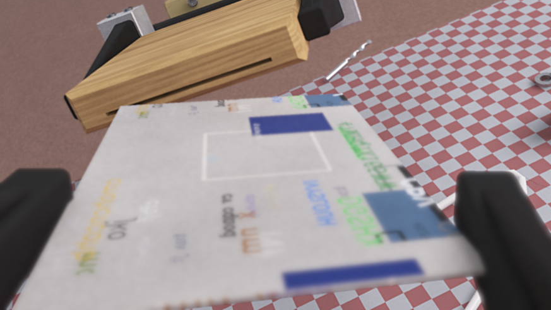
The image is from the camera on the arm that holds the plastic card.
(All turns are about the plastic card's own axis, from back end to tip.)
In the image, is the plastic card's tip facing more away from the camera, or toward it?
Away
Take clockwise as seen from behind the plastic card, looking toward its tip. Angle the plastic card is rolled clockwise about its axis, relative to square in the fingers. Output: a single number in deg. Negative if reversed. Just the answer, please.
0
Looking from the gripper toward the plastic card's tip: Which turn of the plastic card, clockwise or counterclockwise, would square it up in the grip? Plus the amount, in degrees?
0 degrees
